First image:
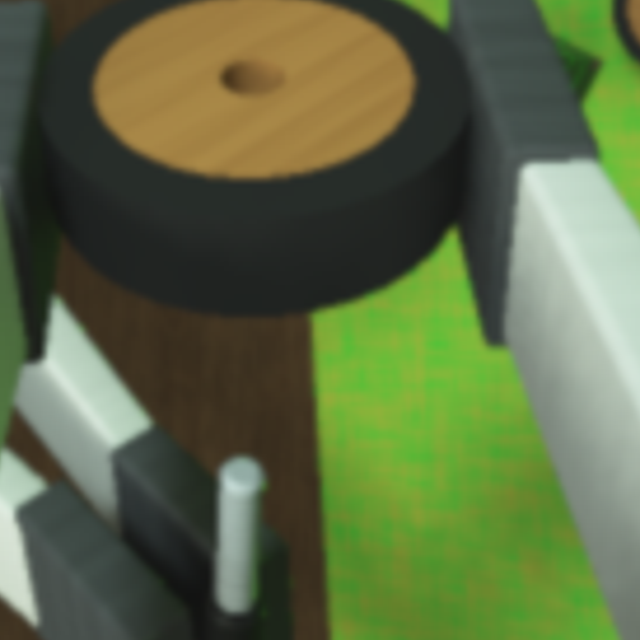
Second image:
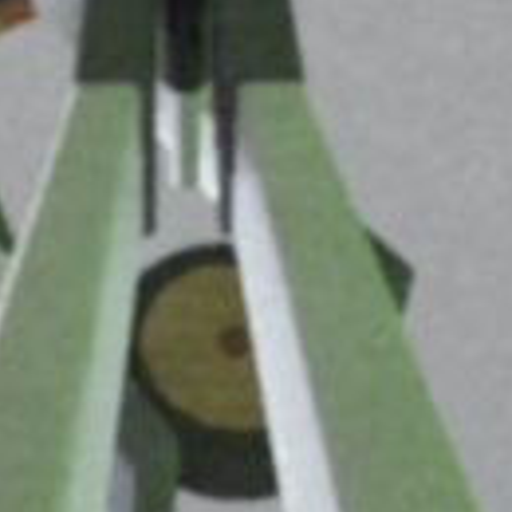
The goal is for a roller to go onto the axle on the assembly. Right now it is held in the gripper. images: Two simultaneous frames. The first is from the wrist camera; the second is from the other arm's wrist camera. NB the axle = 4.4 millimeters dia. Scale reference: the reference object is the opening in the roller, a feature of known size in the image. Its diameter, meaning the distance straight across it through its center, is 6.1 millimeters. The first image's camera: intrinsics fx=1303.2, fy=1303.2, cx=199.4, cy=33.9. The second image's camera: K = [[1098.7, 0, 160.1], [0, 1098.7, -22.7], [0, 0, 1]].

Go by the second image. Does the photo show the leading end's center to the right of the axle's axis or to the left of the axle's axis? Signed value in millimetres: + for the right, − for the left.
8
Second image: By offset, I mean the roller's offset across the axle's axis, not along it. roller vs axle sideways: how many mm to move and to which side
8 mm, left
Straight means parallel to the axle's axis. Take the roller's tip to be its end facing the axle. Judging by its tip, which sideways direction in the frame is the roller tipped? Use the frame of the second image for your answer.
Right
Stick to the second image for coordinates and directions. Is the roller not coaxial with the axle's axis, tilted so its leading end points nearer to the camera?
no
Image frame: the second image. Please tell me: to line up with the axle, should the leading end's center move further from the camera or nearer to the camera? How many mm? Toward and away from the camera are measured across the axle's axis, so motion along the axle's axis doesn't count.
further, 8 mm
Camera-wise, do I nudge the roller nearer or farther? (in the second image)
farther
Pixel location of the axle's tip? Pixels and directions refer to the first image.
[242, 471]
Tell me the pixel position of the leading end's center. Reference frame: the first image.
[255, 176]
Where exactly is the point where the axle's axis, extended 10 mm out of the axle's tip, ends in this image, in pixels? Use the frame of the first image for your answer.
[246, 405]
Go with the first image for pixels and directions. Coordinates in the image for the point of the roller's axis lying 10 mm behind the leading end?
[253, 93]
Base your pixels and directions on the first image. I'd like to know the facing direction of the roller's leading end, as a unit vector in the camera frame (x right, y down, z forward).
[0.05, 0.84, 0.54]
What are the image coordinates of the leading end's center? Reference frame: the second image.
[234, 340]
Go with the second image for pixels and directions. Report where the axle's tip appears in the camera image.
[186, 179]
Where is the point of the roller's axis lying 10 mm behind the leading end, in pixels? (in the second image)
[229, 375]
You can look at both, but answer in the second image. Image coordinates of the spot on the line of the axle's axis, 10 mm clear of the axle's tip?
[186, 220]
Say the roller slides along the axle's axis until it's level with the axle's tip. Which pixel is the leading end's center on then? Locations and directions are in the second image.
[238, 227]
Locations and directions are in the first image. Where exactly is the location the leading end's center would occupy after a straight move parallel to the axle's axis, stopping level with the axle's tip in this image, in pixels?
[245, 388]
